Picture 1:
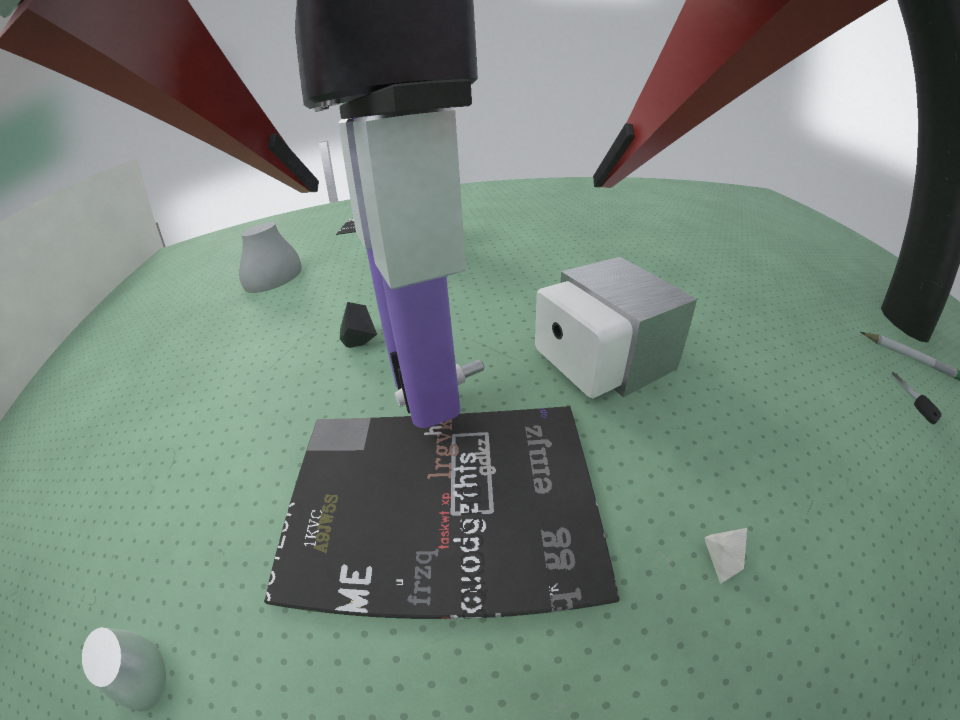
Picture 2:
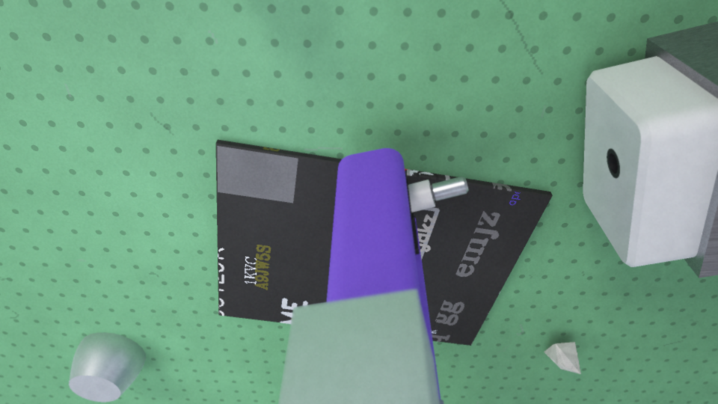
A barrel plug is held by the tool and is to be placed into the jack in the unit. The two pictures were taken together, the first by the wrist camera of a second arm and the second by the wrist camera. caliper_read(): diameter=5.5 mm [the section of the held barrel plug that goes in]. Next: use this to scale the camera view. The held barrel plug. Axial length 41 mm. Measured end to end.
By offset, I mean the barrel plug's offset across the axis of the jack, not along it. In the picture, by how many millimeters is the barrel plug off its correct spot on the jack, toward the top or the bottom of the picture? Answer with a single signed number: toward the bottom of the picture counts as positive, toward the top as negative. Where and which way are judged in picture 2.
-2.6 mm

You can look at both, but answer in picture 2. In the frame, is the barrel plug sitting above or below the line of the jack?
Above

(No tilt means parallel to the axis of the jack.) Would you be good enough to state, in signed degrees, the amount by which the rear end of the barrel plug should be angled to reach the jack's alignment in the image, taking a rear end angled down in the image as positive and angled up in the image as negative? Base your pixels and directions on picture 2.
-3°

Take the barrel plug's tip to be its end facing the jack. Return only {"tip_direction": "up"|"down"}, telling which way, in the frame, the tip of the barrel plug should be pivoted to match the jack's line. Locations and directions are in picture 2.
{"tip_direction": "down"}

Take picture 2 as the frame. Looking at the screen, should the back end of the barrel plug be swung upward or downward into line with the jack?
upward

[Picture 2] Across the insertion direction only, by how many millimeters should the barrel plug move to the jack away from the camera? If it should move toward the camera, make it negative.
-3.2 mm

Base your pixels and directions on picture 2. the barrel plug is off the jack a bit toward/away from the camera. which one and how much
away, 3.2 mm
